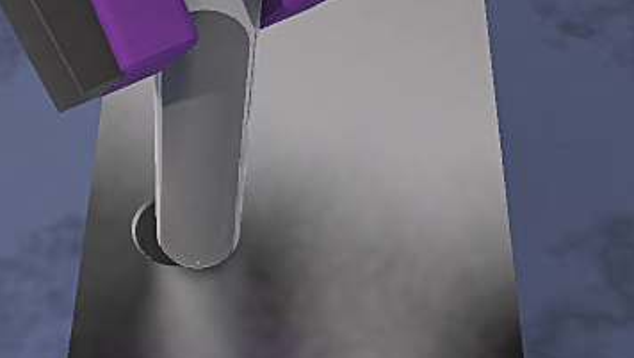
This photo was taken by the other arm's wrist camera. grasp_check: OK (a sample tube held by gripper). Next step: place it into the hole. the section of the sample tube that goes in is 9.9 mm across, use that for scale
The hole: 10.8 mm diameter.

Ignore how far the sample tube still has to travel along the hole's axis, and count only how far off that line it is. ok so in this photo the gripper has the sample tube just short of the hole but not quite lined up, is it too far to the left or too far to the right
too far to the right
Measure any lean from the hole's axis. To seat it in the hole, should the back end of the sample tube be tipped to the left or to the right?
left
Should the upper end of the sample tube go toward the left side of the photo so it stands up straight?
Yes
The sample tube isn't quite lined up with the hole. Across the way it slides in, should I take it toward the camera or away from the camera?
away
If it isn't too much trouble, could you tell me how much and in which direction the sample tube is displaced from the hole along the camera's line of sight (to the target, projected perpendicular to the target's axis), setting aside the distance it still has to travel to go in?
1.8 mm toward the camera
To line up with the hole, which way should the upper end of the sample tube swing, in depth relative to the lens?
Away from the lens
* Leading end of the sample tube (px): [197, 236]
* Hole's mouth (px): [179, 227]
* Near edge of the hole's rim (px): [180, 263]
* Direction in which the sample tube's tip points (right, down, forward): [0.03, 0.49, 0.87]
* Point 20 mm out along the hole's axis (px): [173, 112]
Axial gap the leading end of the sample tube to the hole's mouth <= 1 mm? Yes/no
Yes
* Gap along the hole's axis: 0.4 mm
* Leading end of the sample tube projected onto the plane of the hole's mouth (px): [197, 238]
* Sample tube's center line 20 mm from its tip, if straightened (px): [194, 121]
